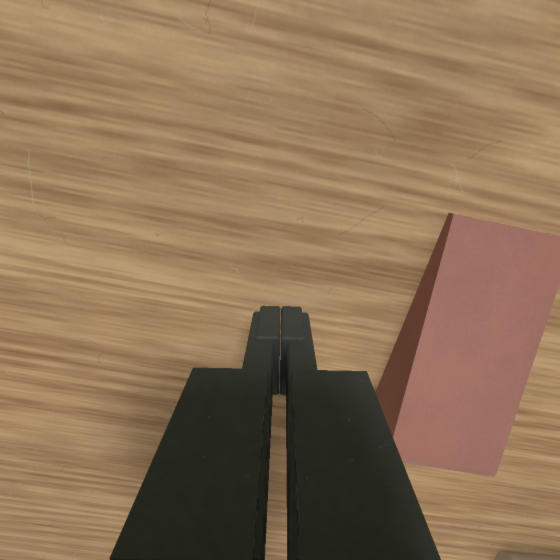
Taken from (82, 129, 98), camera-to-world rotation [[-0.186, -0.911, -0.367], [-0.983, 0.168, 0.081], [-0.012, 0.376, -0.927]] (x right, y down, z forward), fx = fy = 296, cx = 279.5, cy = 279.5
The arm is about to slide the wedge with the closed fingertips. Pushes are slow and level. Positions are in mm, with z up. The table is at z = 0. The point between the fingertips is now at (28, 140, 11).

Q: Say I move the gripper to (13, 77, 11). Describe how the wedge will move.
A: It slides, and turns clockwise by about 30° (seen from above).
